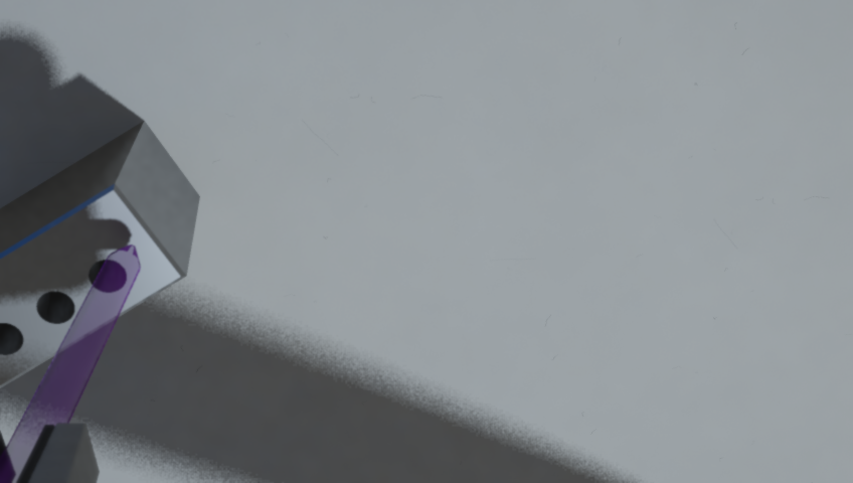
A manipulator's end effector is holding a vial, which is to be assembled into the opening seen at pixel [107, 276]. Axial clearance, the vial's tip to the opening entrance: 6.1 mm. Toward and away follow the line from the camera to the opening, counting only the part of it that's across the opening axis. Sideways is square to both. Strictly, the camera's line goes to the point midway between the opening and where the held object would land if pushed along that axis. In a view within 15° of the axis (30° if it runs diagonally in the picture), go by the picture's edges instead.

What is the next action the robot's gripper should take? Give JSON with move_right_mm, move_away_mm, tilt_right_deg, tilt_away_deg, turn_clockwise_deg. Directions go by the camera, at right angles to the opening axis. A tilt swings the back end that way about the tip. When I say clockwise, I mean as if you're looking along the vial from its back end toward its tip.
{"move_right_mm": -3.1, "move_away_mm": 12.1, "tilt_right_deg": 4, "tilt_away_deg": -14, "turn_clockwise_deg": 0}

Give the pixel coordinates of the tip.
[131, 247]

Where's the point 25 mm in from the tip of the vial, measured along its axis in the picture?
[101, 309]

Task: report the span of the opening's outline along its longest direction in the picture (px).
38

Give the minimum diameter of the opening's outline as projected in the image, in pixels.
33

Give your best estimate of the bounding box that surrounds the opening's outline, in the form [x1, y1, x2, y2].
[88, 259, 126, 292]

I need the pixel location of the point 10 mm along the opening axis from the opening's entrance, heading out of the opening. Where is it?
[101, 292]

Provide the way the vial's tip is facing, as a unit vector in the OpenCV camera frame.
[-0.01, -0.54, 0.84]

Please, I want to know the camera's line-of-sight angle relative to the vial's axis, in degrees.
37

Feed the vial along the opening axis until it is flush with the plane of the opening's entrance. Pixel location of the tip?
[134, 239]

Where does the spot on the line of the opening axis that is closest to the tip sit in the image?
[104, 285]

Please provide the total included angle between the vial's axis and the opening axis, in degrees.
15
